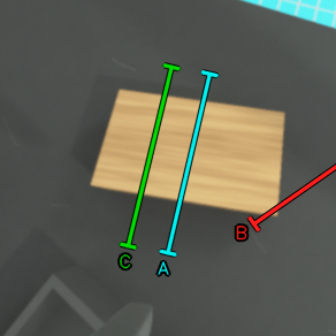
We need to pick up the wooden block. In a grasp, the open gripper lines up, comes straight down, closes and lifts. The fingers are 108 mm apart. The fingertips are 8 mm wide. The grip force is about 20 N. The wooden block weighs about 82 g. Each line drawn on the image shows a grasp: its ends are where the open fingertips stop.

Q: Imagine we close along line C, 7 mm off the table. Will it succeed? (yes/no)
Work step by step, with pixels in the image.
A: Open fingertips: (128, 245) and (171, 67)
Way in: clear.
The fingers overlap it by 20 mm from their tips.
Width at the pads: 52 mm
Once gripped, the pads press on it head-on.
Weight: about 82 g
Center of mass: (193, 152), 26 mm horizontally from the middle of where it's gripped
The pads can hold that.
Answer: yes
